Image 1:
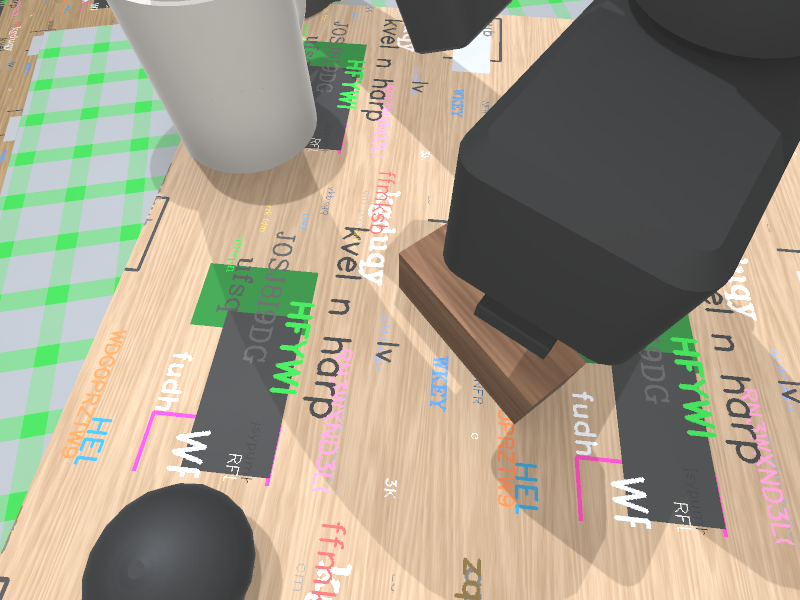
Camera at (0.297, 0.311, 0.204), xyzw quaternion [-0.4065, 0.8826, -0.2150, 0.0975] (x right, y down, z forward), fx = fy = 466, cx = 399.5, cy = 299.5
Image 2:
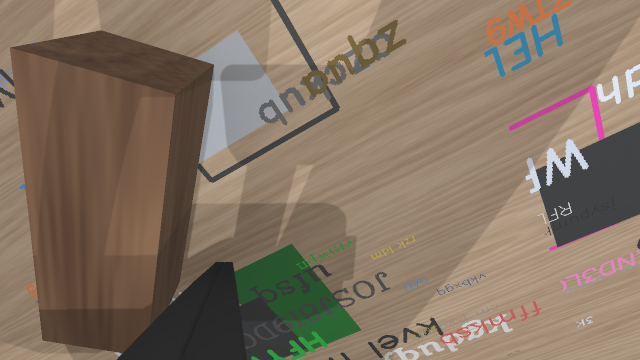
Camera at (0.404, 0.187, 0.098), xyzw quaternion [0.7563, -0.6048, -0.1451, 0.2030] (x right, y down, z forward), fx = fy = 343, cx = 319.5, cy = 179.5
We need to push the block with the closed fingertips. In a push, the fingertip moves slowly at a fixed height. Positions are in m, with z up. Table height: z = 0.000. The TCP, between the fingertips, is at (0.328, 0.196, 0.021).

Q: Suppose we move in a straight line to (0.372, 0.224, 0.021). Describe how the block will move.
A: It slides, and turns counterclockwise by about 20° (seen from above).
